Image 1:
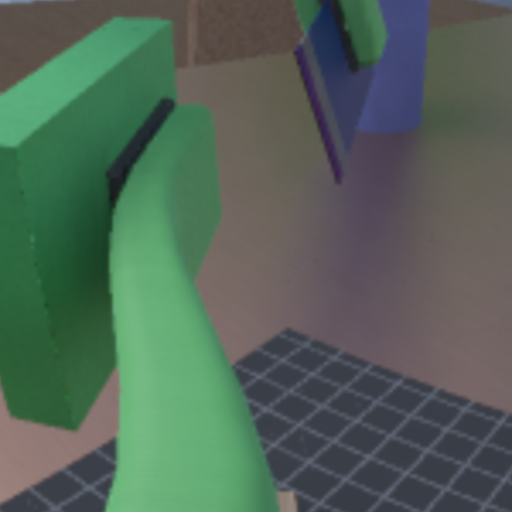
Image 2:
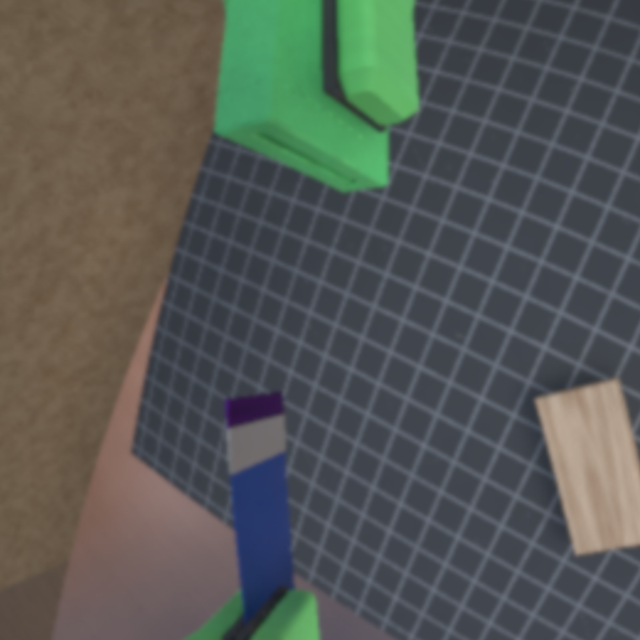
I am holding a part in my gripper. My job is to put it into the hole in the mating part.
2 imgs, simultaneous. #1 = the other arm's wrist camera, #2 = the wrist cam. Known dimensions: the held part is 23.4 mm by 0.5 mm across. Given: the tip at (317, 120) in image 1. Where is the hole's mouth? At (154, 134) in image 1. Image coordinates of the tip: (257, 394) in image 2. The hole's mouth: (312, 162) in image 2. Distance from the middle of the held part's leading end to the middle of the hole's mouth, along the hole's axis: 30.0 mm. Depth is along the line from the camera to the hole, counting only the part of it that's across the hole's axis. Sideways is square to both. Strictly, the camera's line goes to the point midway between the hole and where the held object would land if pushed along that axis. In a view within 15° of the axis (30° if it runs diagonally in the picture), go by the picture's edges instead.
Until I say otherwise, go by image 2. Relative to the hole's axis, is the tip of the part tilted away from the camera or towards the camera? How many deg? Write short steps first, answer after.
If it were straight, the part would be seen about 93° from end-on
It's seen about 92° from end-on
Its back end leans 93 - 92 = 1° towards the camera, so its tip points away from the camera
Answer: away, 1 deg
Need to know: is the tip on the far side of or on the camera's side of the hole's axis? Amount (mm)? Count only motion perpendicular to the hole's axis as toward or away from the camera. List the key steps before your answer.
Image 2: tip at (257, 394), hole at (312, 162)
Image 1: tip at (317, 120), hole at (154, 134)
Let g be the gap along the axis, d the offset away from image 2's camera, and s the offset to the right in image 2
s ≈ -7.4 mm
In image 2 it looks 33.5 mm out along the axis: 0.95 g + 0.32 d + 0.02 s = 33.5
In image 1 it looks 17.5 mm across the axis (right is positive): 0.97 d - 0.23 s = 17.5
Solving: g = 29.9 mm, d = 16.3 mm
Answer: far side, 16.3 mm
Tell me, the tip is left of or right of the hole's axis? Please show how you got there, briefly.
Tip at (257, 394), hole at (312, 162)
Gap along the axis ≈ 30.0 mm
Pushed straight in, it lands at (257, 195)
Its miss has a component of 53.0 px left
Scale that way ≈ 7.2 px/mm
Offset = 53.0 / 7.2 = 7.4 mm
Answer: left
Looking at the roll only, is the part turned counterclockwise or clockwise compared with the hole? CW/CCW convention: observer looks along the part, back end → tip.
clockwise
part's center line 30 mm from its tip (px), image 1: (343, 58)
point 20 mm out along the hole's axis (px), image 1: (201, 81)
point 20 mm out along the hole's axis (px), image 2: (310, 316)
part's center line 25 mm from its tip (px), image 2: (267, 556)
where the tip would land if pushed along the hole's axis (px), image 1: (275, 209)
